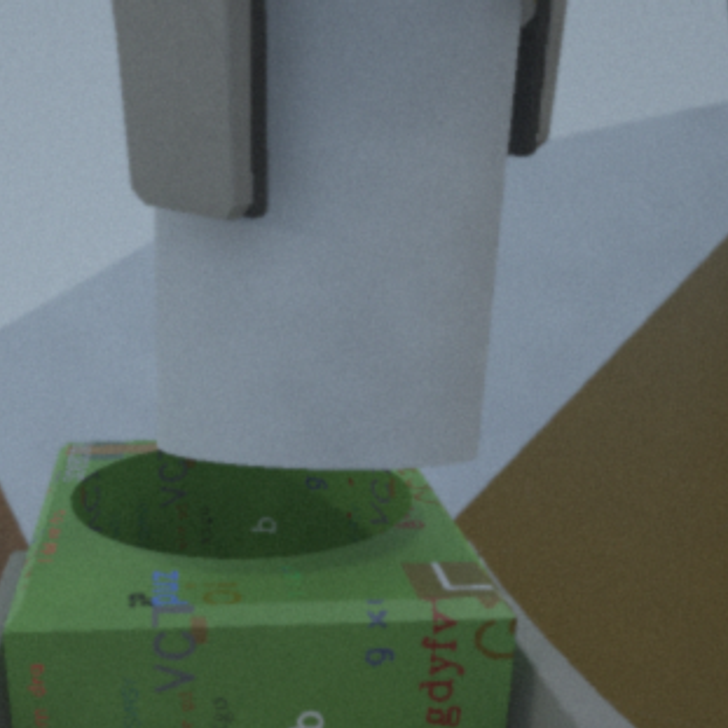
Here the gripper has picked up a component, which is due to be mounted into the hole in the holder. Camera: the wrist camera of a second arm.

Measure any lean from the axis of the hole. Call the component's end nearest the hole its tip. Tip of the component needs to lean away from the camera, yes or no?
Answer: Yes

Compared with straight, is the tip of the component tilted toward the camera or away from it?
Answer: The tip is tilted 11° toward the camera.

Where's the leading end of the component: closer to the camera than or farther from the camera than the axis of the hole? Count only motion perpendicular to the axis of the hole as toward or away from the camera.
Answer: Closer

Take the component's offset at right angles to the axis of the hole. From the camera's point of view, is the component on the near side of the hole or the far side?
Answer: The near side.

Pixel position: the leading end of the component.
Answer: (315, 448)

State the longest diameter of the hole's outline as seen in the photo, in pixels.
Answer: 341 px

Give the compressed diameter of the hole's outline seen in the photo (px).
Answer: 117 px

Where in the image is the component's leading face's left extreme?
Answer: (158, 444)

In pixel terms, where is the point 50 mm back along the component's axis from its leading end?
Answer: (332, 28)

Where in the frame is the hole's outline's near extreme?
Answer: (233, 559)

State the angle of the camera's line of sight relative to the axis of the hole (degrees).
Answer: 70°

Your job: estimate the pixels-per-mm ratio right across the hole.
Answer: 6.9

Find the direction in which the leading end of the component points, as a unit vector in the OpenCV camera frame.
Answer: [-0.02, 0.98, 0.22]

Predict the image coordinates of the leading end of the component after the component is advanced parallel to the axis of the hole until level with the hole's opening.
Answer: (313, 528)
